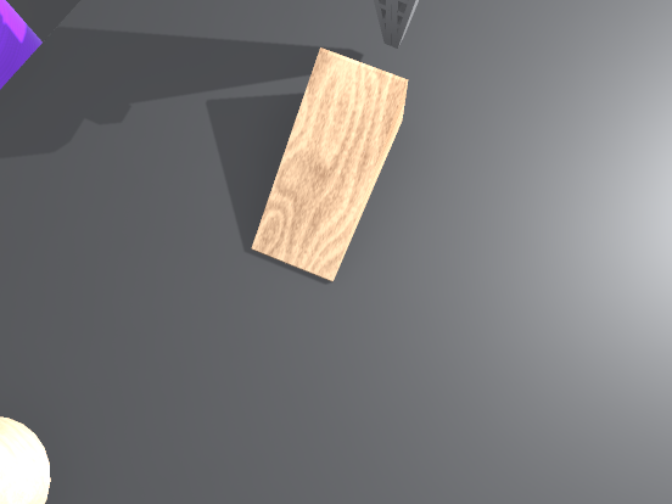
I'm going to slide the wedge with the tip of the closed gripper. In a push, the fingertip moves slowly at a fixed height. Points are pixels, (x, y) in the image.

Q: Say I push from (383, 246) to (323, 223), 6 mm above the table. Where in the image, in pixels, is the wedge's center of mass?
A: (338, 149)

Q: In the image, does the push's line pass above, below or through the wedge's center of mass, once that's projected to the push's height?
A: Below it

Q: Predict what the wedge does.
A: It slides, and turns clockwise by about 20° (seen from above).
